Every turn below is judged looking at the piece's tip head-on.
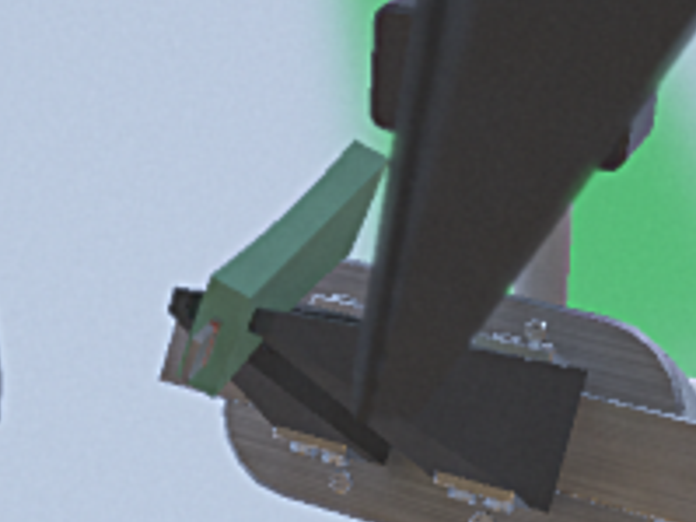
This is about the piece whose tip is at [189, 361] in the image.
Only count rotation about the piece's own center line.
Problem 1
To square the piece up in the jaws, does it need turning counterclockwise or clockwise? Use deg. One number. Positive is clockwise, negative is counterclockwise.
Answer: -19
